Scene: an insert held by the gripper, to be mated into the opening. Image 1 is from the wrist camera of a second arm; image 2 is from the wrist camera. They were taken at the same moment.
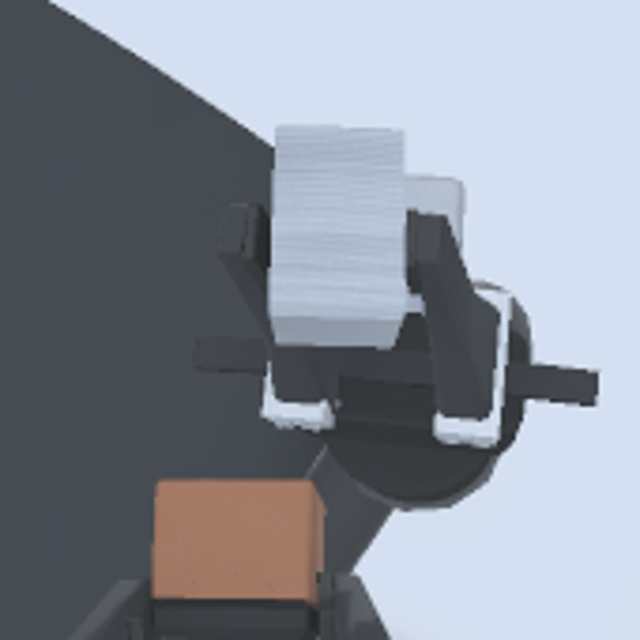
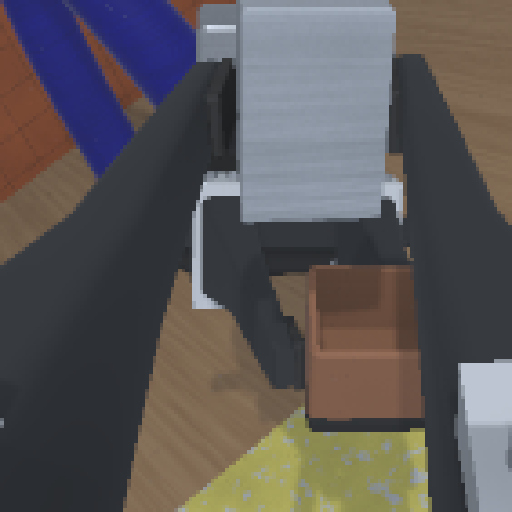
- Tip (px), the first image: [335, 332]
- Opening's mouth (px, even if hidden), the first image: [245, 493]
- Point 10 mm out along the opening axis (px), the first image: [247, 435]
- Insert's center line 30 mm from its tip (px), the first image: [338, 173]
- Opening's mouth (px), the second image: [375, 308]
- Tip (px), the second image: [304, 188]
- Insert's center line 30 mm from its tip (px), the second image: [310, 15]
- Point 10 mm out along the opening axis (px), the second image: [380, 269]
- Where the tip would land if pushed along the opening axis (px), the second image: [297, 310]
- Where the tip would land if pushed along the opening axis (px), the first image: [333, 494]
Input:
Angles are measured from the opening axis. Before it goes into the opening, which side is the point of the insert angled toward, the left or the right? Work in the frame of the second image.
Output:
It's angled toward the right.
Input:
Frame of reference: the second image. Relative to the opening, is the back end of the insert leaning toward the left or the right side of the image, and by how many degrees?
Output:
Toward the left side, 1.9 degrees
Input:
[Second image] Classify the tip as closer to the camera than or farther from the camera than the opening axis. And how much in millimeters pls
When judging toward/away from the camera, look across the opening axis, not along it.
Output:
Closer, 2.4 mm
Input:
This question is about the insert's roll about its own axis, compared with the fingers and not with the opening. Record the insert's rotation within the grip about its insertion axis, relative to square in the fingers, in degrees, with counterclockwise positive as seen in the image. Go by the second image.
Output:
+9.6°
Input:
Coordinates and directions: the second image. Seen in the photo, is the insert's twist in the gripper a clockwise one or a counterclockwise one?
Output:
It's a counterclockwise twist.
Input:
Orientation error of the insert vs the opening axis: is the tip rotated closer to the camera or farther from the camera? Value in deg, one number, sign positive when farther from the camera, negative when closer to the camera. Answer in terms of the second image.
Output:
-6.8
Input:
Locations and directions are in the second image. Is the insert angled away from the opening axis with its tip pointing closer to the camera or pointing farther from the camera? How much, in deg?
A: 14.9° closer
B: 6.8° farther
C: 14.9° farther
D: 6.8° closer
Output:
D
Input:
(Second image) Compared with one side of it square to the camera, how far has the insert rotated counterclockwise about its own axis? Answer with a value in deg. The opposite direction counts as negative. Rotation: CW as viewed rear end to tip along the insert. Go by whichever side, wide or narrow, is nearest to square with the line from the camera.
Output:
7.0
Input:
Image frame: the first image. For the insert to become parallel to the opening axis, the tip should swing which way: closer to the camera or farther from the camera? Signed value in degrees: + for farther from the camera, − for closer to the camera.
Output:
-7.1
